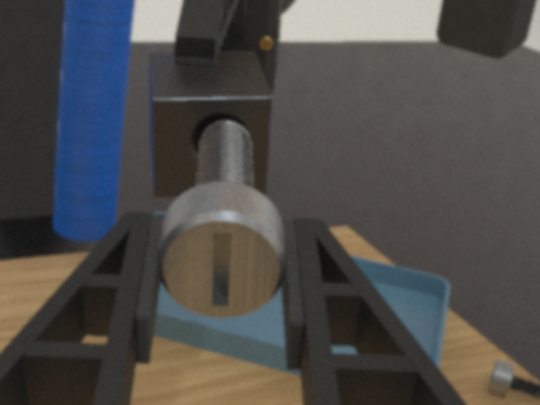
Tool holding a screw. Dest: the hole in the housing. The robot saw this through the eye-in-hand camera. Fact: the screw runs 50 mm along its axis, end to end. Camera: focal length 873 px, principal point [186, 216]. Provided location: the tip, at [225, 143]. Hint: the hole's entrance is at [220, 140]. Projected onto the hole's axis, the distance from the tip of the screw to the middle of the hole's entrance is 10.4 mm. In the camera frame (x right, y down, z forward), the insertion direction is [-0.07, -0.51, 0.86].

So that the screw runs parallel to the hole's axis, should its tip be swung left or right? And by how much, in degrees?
Left, 7°

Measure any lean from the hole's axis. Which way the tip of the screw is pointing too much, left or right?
It points too much to the right.

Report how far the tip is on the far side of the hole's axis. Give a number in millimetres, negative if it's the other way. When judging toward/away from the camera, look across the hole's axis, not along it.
-4.1

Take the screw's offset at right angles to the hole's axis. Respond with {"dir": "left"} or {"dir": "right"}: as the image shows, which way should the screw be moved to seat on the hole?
{"dir": "left"}

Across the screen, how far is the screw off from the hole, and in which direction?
1.1 mm to the right

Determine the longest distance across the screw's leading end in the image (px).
51 px

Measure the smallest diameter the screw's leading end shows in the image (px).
46 px

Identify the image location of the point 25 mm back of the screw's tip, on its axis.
[223, 198]

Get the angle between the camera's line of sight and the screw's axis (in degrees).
26°

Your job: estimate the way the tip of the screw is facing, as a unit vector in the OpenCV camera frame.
[0.05, -0.51, 0.86]

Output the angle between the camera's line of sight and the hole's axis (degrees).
26°

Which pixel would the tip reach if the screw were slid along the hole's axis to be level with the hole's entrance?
[221, 124]

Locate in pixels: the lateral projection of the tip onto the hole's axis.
[224, 160]
